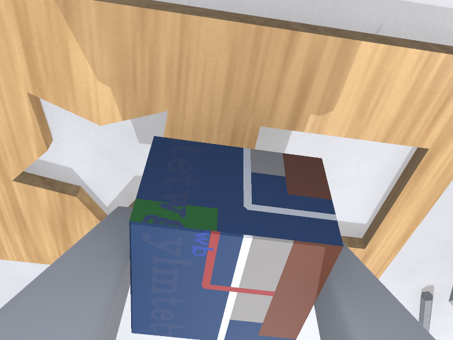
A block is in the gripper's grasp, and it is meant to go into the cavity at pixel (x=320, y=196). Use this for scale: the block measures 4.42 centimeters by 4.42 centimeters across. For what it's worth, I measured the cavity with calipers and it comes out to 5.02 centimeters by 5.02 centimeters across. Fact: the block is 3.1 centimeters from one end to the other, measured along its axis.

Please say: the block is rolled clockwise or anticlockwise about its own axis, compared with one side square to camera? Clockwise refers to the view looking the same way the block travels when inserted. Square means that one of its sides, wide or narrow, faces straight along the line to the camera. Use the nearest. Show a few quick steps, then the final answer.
Across its leading end, its midline runs from (152, 196) to (300, 214)
Square to the camera, that would run from (152, 202) to (301, 208)
So it's rolled about 7° clockwise
=> clockwise

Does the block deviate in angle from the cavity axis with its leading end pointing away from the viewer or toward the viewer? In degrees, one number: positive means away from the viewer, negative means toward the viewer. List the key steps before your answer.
Leading end at (227, 205)
30 mm back along its center line: (223, 294)
If it were straight, that would be at (223, 298)
The difference has a component of 4.1 px toward the viewer
At about 2.21 px/mm, that's 4.1 / 2.21 = 1.9 mm
Its rear end leans asin(1.9 / 30) = 4° that way, so its leading end points away from the viewer
=> 4

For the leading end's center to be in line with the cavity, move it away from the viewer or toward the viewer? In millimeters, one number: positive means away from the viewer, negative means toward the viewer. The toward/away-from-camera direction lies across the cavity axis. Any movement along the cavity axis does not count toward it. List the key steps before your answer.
Leading end at (227, 205), cavity at (320, 196)
Gap along the axis ≈ 12.4 mm
Pushed straight in, it lands at (228, 176)
Its miss has a component of 26.5 px toward the viewer
Scale that way ≈ 2.15 px/mm
Offset = 26.5 / 2.15 = 12.3 mm
=> 12.3

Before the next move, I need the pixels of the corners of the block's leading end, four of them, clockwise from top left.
(154, 135), (321, 157), (283, 260), (150, 245)

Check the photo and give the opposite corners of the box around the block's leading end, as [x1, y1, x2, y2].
[150, 135, 321, 260]

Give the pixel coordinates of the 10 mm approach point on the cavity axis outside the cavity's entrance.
(324, 219)

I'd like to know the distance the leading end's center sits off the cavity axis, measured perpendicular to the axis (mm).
31.5 mm
